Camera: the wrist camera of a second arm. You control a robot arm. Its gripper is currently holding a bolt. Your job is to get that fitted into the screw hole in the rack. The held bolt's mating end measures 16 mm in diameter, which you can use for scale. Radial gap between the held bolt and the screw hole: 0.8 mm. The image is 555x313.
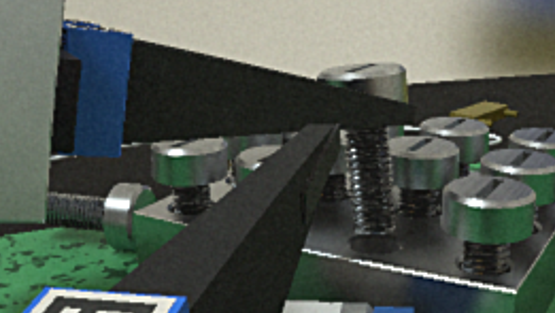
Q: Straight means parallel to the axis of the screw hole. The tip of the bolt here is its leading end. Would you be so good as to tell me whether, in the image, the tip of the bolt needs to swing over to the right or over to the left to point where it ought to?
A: It needs to swing 6° over to the left.
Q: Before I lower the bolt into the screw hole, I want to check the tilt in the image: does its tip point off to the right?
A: Yes
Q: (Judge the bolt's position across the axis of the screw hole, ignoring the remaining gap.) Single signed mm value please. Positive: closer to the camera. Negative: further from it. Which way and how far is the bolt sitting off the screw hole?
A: -4.7
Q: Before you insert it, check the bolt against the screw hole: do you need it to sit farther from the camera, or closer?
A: Closer
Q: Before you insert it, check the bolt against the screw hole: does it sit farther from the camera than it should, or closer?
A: Farther
